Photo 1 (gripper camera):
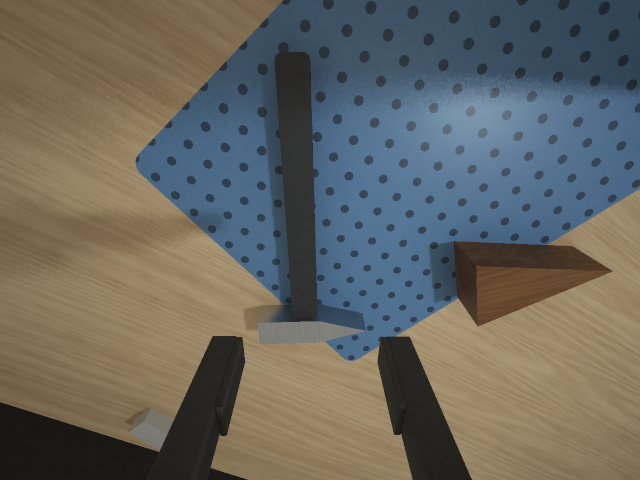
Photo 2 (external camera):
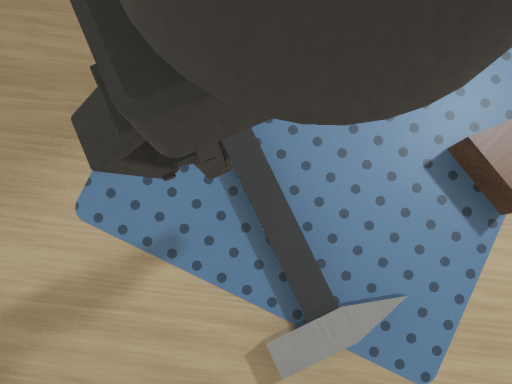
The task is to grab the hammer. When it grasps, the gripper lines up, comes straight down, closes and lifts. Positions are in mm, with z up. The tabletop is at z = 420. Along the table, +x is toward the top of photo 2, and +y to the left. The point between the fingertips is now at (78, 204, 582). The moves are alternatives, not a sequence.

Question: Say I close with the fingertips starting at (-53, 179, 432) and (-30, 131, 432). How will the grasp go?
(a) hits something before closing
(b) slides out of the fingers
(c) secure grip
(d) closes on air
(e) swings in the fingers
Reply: a

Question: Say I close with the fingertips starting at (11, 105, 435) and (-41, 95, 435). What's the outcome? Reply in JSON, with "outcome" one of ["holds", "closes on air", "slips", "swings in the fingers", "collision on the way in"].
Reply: {"outcome": "closes on air"}

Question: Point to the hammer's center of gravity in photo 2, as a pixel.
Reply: (317, 312)

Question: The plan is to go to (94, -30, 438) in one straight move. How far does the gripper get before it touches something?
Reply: About 226 mm
